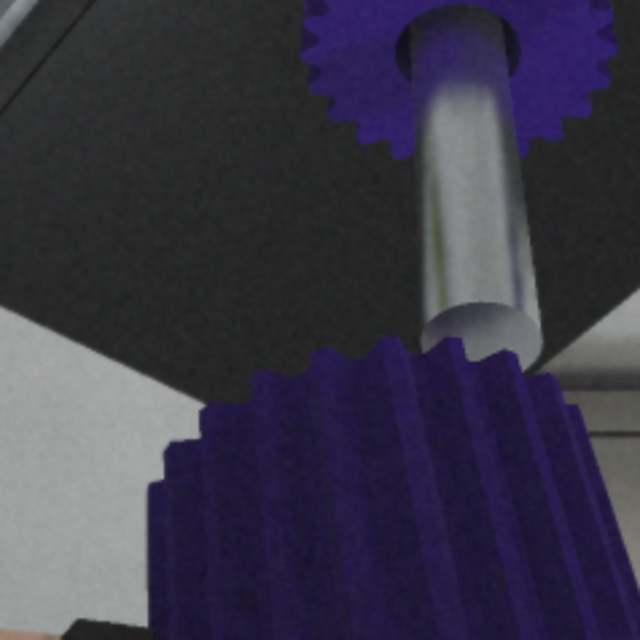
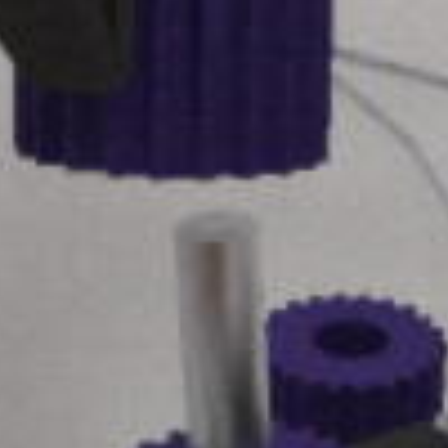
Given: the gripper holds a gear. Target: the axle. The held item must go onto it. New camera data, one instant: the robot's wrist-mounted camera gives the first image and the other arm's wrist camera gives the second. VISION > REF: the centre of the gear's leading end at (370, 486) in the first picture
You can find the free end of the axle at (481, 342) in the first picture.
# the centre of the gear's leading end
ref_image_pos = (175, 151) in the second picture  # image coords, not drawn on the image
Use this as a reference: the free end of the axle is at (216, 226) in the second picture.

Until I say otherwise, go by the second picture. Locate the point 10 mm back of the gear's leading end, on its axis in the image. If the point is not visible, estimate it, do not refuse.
(176, 28)
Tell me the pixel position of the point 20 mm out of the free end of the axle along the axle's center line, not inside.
(202, 0)
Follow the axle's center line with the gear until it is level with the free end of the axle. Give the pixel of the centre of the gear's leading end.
(182, 255)
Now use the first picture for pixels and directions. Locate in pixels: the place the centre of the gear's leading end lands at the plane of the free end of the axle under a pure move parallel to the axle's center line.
(370, 340)
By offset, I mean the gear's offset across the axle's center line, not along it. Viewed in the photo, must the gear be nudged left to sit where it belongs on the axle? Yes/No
No
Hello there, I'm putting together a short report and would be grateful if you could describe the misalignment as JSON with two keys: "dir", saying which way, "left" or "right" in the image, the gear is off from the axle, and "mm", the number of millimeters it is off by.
{"dir": "left", "mm": 7}
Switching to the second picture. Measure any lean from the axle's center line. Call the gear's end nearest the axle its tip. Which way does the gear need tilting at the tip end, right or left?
Right
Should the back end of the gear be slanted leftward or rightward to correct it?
It should be slanted leftward.
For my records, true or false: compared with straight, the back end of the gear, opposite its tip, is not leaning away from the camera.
False
